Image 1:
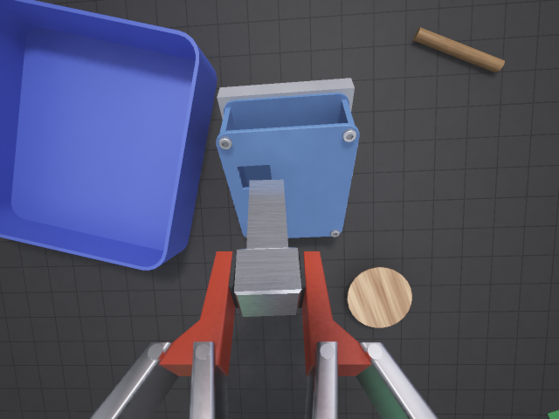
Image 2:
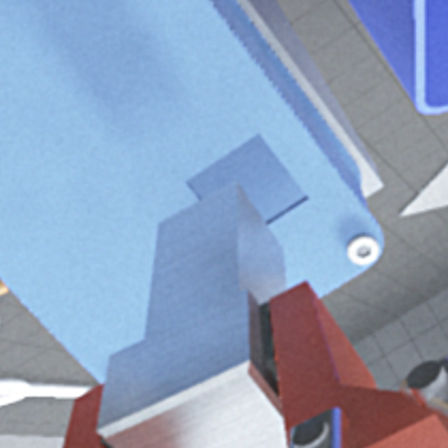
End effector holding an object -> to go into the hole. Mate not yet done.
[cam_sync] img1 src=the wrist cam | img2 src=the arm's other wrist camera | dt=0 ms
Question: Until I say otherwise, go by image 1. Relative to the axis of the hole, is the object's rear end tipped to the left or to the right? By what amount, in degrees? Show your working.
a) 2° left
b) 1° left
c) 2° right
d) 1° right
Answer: Leading end at (267, 191)
50 mm back along its center line: (268, 272)
If it were straight, that would be at (264, 272)
The difference has a component of 4.2 px to the right
At about 2.26 px/mm, that's 4.2 / 2.26 = 1.9 mm
Its rear end leans asin(1.9 / 50) = 2° that way, so its leading end points to the left
Final answer: c

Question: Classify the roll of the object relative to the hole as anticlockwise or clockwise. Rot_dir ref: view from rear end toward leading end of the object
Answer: Clockwise

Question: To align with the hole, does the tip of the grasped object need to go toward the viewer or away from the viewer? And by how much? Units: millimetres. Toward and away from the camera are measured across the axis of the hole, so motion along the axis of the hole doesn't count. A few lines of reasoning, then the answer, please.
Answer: Image 1: leading end at (267, 191), hole at (255, 177)
Image 2: leading end at (221, 234), hole at (247, 190)
Let g be the gap along the axis, d the offset away from image 1's camera, and s the offset to the right in image 1
s ≈ 6.9 mm
In image 1 it looks 6.8 mm out along the axis: 0.69 g + 0.73 d - 0.02 s = 6.8
In image 2 it looks 8.2 mm out along the axis: 0.45 g - 0.84 d + 0.31 s = 8.2
Solving: g = 11.3 mm, d = -1.2 mm
Final answer: 1.2 mm away
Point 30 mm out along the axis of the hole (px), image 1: (252, 217)
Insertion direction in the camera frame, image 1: [0.00, -0.77, 0.64]
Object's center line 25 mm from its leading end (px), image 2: (220, 305)
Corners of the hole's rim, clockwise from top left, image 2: (184, 181), (258, 132), (309, 198), (236, 244)
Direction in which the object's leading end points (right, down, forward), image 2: [0.01, -0.37, 0.93]
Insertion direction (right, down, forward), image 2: [-0.02, -0.35, 0.94]
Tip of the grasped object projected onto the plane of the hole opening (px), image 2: (220, 208)
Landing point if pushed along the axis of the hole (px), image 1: (267, 177)

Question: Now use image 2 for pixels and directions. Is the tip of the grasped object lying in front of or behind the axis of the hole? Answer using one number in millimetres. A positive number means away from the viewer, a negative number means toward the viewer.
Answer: 3.7

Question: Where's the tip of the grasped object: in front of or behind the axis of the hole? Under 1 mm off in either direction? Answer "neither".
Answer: Behind
